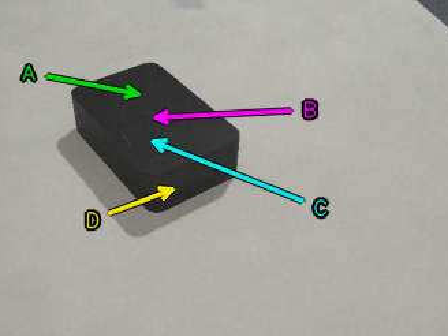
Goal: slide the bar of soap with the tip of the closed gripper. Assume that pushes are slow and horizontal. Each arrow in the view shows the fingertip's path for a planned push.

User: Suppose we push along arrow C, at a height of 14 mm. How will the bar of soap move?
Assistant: It slides, and turns clockwise by about 15° (seen from above).
